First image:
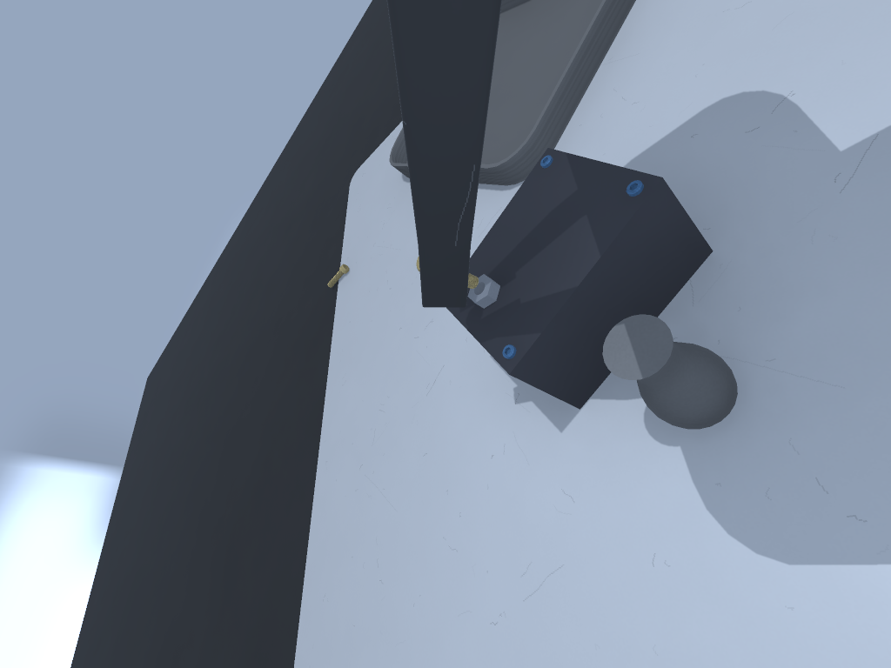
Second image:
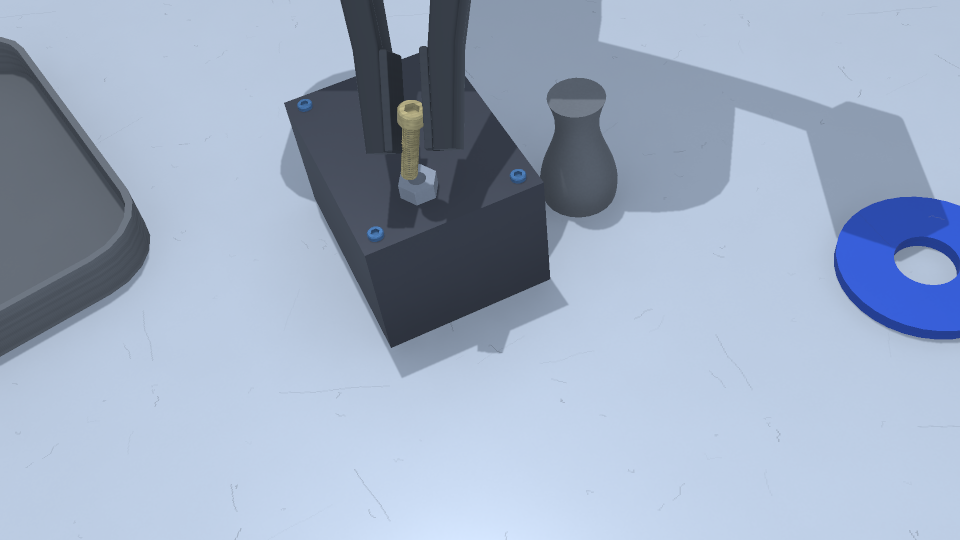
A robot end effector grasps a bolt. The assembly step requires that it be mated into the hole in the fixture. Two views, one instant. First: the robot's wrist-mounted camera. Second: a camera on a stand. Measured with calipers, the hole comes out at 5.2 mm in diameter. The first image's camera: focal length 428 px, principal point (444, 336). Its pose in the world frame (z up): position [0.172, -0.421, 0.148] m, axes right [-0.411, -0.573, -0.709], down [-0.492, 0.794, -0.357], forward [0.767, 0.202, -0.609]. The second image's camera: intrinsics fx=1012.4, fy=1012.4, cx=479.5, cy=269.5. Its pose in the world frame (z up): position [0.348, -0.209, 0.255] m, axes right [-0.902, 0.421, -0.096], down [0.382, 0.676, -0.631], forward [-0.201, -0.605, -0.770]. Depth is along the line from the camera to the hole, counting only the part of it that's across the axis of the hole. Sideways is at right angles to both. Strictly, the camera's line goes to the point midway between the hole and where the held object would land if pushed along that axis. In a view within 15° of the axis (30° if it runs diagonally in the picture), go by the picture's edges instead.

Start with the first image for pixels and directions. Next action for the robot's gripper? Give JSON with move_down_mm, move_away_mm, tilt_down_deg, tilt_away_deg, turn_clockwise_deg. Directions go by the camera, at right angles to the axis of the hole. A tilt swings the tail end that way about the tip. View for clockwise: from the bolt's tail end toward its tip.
{"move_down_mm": 0.6, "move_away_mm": -1.8, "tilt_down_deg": -7, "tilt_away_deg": 8, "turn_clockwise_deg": 0}

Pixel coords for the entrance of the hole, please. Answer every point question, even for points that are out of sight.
(479, 288)

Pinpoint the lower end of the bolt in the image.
(473, 282)

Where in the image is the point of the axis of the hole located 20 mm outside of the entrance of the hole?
(440, 263)

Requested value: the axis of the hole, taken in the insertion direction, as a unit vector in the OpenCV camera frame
[0.71, 0.36, 0.61]

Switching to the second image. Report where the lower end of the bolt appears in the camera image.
(409, 174)

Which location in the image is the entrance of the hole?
(417, 178)

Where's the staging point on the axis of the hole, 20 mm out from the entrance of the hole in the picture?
(406, 126)

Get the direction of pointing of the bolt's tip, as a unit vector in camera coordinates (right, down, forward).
[-0.08, 0.61, 0.79]

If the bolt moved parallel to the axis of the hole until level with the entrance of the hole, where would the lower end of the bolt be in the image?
(410, 179)

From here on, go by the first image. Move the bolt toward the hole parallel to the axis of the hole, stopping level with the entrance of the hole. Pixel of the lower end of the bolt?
(477, 285)
